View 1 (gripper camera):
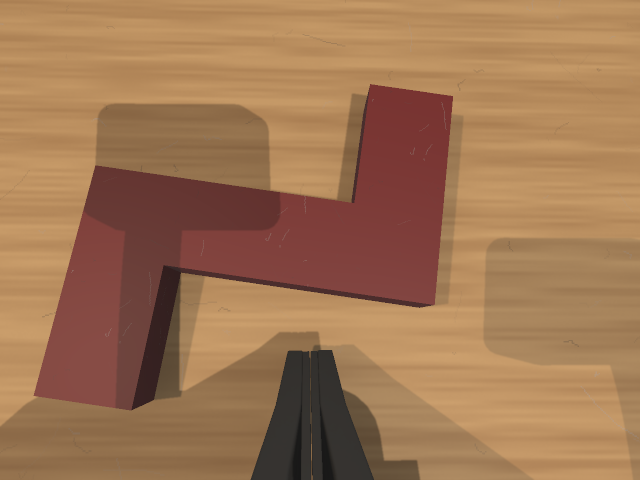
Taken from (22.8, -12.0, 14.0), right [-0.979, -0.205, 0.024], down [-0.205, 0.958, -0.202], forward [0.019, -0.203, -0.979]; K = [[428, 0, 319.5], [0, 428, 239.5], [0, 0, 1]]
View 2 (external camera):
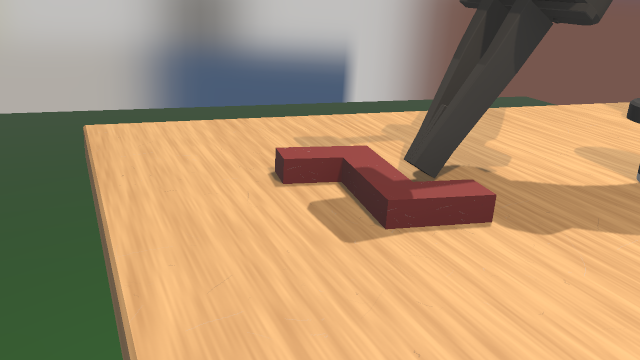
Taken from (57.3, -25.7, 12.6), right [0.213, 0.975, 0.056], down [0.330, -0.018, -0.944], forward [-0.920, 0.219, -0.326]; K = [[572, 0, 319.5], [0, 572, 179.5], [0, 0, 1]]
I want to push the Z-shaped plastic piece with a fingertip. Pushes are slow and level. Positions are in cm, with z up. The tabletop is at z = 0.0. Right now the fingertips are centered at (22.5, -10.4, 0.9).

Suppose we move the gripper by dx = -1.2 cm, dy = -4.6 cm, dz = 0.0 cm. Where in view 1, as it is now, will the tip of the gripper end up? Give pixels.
(379, 242)

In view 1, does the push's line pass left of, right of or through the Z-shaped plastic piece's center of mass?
Right of it

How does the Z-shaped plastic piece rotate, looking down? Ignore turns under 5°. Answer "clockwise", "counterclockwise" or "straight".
counterclockwise

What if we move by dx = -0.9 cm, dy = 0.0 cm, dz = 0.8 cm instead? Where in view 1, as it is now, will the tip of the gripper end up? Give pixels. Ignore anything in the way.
(342, 393)
